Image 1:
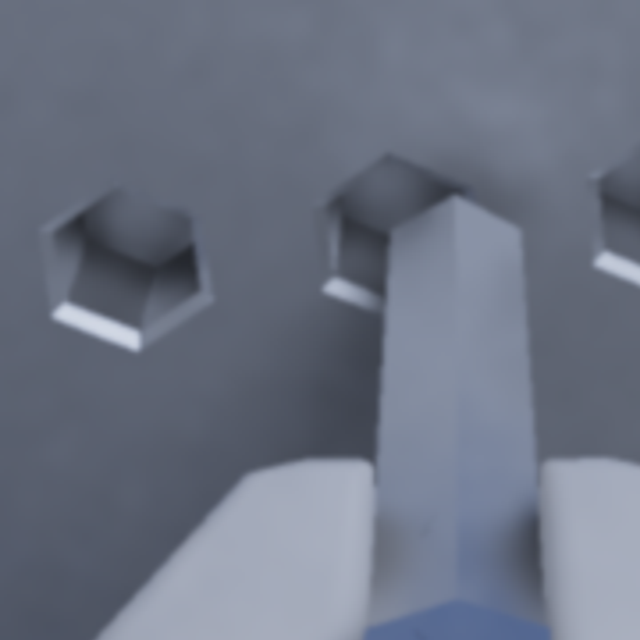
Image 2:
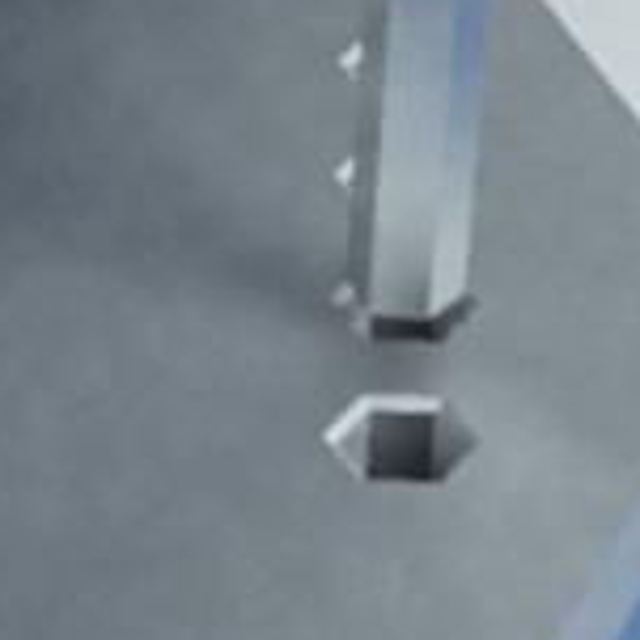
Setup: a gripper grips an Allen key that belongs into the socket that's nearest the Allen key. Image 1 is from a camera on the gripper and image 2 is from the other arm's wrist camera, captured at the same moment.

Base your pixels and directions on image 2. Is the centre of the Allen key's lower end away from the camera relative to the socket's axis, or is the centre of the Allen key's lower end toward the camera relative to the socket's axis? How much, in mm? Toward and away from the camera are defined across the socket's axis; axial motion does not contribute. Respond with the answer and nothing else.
toward, 2.7 mm
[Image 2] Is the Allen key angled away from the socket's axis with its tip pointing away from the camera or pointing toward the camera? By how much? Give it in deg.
0°
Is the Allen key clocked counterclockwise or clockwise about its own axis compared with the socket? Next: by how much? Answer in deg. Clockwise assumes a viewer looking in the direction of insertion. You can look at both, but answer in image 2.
clockwise, 6°
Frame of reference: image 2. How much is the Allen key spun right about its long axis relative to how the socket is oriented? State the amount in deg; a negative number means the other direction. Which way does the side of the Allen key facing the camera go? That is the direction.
-6
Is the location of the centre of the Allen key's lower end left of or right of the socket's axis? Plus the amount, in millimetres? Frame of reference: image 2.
left, 0.1 mm
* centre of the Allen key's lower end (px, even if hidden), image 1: [455, 260]
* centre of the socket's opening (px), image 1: [398, 239]
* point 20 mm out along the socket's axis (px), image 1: [387, 447]
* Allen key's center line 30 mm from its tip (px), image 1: [457, 624]
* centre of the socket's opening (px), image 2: [404, 302]
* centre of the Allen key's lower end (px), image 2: [404, 291]
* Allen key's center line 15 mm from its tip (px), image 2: [421, 59]
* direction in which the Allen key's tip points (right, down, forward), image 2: [0.00, 0.68, 0.74]
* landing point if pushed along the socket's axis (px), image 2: [401, 329]
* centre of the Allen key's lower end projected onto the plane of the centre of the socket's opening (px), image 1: [455, 237]
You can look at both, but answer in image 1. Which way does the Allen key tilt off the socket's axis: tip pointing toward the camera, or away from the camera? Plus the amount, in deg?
0°
